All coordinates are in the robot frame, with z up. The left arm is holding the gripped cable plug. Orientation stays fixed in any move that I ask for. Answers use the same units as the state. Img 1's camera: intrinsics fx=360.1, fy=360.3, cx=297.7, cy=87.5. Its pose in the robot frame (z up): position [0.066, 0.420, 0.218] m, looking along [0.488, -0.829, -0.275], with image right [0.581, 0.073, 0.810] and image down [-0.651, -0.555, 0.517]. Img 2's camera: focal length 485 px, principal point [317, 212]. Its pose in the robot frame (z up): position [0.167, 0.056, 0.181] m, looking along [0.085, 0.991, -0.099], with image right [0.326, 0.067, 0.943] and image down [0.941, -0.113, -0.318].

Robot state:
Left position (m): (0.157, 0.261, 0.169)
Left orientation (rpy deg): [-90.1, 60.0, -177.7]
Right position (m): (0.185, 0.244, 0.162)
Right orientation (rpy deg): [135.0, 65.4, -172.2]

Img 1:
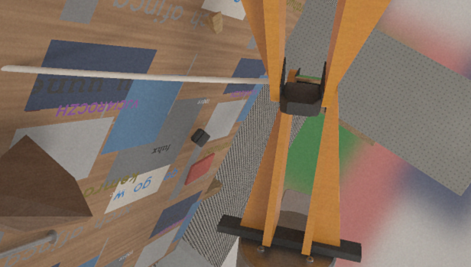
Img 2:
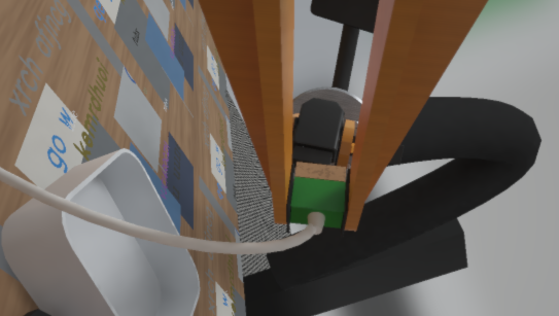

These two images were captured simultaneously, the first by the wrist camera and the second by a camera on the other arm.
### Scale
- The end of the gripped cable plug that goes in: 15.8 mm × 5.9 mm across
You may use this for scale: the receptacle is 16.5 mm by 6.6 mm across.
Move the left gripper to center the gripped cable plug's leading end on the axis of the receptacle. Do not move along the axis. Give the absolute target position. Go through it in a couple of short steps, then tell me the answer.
Now at (0.157, 0.261, 0.169)
Move by (0.002, 0.000, 0.004)
x: 0.157 + 0.002 = 0.159
y: 0.261 + 0.000 = 0.261
z: 0.169 + 0.004 = 0.173
Final answer: (0.159, 0.261, 0.173)
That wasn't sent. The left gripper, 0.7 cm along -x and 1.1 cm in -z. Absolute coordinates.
(0.150, 0.261, 0.158)
